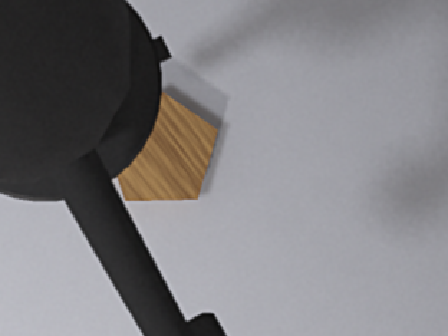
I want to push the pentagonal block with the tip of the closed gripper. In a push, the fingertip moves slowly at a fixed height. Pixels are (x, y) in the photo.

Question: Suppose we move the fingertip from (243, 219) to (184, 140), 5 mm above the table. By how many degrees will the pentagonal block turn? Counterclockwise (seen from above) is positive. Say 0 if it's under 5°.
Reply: 24
